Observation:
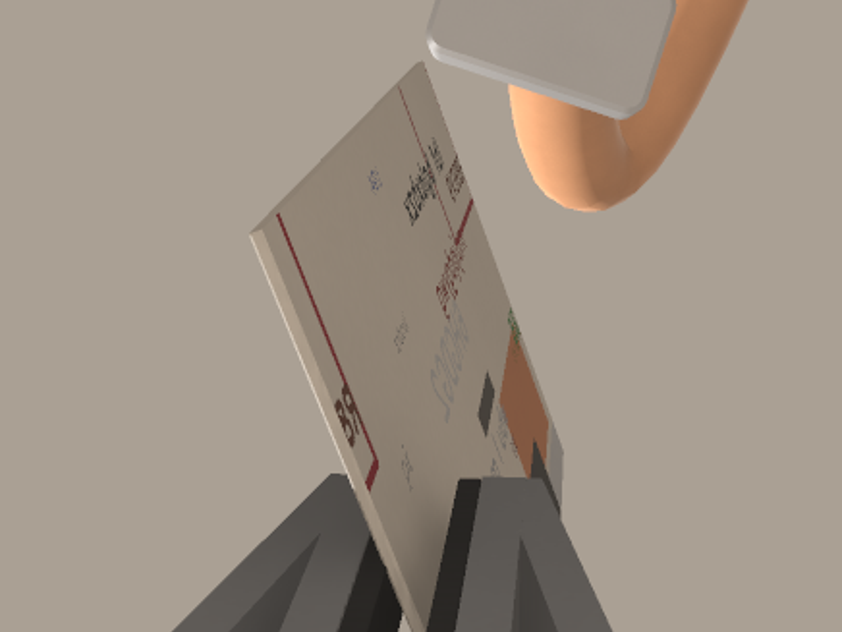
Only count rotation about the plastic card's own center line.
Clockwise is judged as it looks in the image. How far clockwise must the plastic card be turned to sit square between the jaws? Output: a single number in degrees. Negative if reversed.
20
